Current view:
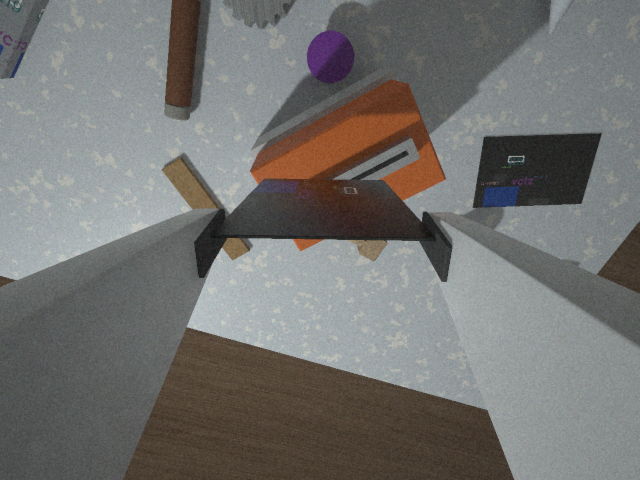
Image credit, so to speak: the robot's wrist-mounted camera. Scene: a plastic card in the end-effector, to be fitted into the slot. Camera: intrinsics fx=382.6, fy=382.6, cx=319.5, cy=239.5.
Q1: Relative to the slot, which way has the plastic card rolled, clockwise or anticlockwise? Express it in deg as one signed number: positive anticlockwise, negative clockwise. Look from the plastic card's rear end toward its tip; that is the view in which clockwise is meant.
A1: -29

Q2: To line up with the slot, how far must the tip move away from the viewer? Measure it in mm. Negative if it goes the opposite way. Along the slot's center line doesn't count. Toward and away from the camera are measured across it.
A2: 9.1

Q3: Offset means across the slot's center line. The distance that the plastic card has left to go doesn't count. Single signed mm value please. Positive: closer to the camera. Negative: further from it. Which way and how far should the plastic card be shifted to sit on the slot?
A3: -9.1

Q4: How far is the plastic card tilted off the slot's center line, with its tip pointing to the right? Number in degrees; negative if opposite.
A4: 0

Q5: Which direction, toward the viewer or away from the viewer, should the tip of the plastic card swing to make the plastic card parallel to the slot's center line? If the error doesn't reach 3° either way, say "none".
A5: Toward
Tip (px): (323, 180)
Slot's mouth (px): (356, 179)
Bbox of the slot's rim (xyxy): [305, 149, 409, 206]
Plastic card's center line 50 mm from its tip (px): (323, 204)
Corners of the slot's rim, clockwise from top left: (305, 202), (406, 149), (409, 154), (307, 206)
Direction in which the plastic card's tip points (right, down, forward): [0.01, -0.31, 0.95]
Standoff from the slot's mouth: 15.4 mm
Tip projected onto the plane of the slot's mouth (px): (322, 171)
